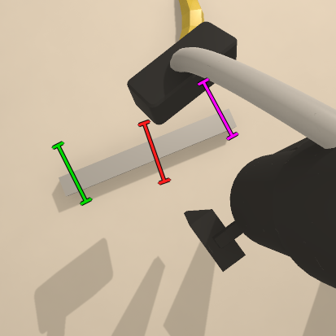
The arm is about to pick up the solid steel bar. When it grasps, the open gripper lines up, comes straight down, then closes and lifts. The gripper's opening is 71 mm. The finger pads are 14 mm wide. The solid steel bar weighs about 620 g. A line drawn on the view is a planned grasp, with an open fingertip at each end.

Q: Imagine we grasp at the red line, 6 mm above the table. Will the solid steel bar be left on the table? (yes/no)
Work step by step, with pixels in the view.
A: Open fingertips: (144, 123) and (164, 181)
Way in: clear.
The fingers overlap it by 11 mm from their tips.
Width at the pads: 23 mm
Once gripped, the pads press on it head-on.
Weight: about 620 g
Center of mass: (147, 152), 8 mm horizontally from the middle of where it's gripped
The pads can hold that.
Answer: no
